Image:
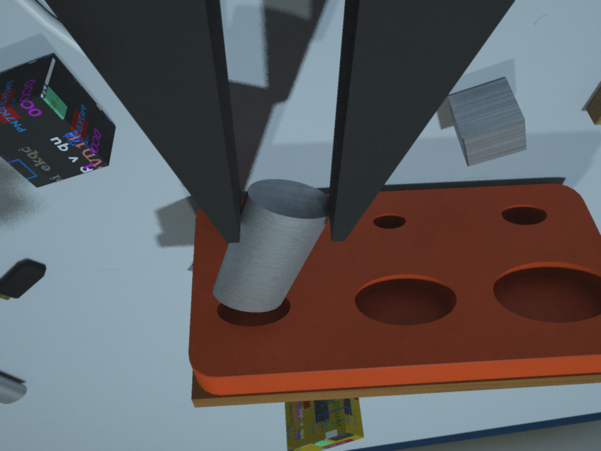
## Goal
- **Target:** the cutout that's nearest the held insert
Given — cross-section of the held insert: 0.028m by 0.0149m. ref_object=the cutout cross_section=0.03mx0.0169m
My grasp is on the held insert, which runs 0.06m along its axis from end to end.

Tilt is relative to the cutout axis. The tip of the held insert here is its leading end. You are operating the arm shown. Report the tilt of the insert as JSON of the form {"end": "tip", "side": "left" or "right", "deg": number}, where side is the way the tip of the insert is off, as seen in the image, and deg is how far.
{"end": "tip", "side": "left", "deg": 16}
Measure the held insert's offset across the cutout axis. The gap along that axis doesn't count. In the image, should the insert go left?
No
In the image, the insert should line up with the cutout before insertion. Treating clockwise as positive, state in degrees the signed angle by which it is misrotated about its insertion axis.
+3°
